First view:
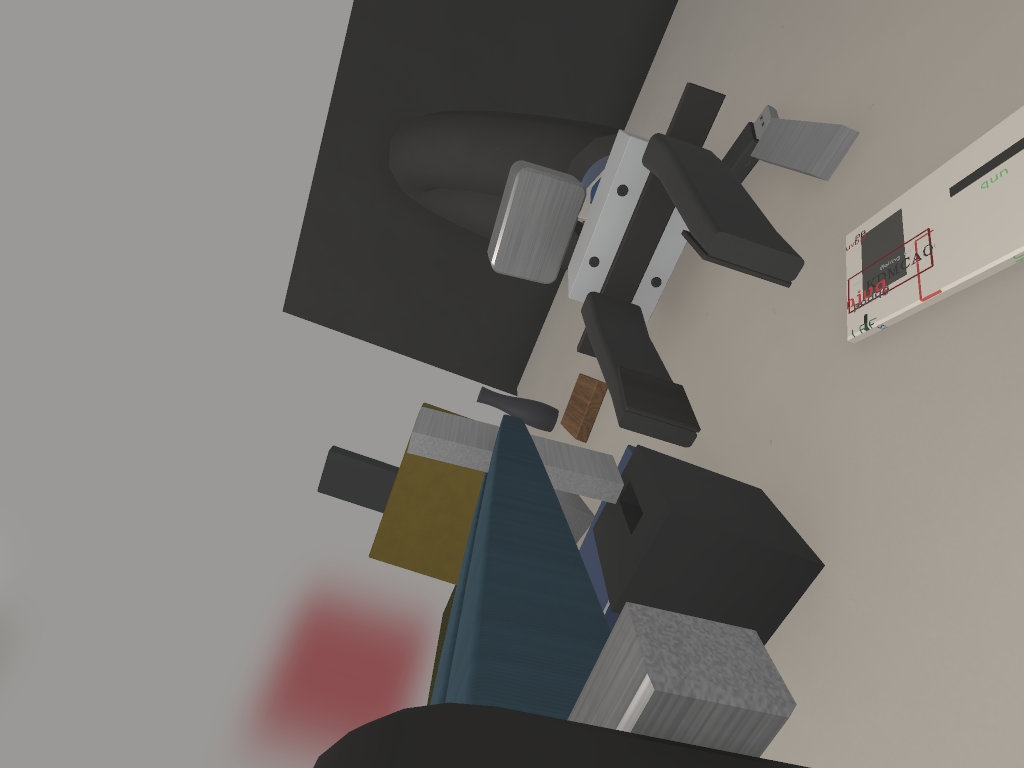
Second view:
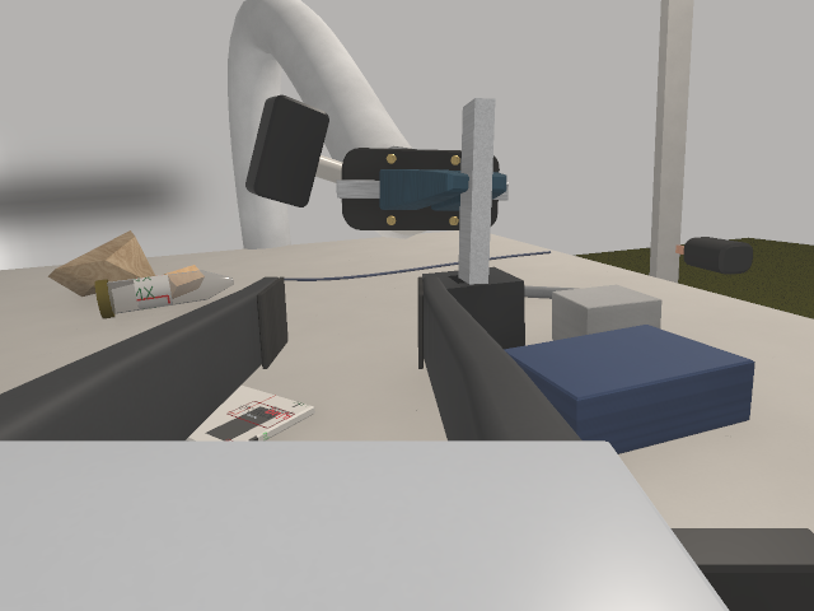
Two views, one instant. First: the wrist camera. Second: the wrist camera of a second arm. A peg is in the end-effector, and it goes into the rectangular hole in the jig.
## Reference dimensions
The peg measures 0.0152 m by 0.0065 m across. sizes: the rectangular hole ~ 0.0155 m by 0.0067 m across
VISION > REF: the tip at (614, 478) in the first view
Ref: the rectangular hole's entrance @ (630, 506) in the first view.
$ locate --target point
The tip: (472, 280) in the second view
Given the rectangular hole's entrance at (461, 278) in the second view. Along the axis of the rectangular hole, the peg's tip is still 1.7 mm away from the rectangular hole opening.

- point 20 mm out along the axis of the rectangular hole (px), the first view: (559, 481)
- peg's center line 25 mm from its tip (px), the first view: (529, 457)
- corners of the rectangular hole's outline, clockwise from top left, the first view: (629, 480), (643, 514), (631, 535), (619, 499)
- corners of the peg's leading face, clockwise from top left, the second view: (458, 277), (475, 277), (488, 283), (469, 284)
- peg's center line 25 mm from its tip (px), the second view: (475, 206)
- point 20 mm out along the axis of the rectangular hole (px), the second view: (458, 224)
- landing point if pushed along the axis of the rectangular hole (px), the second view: (472, 285)
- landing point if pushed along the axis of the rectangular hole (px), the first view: (619, 480)
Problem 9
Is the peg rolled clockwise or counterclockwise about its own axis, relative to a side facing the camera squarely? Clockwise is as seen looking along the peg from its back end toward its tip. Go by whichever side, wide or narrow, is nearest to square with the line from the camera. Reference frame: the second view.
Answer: counterclockwise
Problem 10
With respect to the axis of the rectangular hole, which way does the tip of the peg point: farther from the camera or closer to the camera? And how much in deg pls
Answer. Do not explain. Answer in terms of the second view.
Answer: 3° closer
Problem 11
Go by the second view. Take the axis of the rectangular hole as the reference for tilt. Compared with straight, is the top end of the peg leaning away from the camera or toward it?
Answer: Away
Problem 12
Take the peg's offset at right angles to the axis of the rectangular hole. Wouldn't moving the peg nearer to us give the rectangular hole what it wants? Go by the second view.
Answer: No
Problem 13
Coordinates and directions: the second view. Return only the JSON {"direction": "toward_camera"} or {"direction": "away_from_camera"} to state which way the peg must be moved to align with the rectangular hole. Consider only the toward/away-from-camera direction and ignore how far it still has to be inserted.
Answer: {"direction": "away_from_camera"}
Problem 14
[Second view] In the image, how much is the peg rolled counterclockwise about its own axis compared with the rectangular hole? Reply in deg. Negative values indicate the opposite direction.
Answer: -1
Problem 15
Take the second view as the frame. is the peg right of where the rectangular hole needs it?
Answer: yes
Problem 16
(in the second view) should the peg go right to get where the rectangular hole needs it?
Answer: no
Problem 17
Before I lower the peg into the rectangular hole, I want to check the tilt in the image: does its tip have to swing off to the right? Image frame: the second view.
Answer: Yes
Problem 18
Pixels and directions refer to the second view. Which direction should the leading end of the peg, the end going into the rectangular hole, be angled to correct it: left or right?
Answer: right
